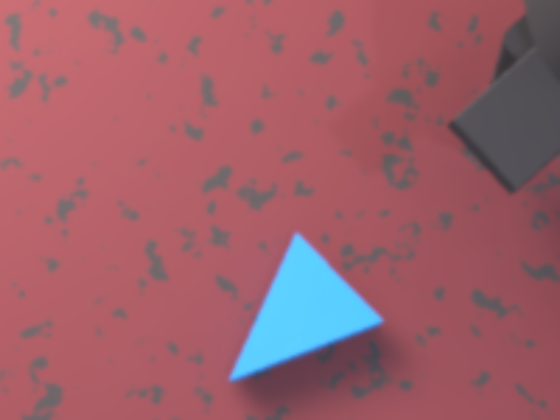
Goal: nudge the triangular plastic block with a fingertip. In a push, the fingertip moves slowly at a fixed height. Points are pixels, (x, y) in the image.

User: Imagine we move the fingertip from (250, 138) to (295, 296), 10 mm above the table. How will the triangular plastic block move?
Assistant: It slides, and turns clockwise by about 25° (seen from above).
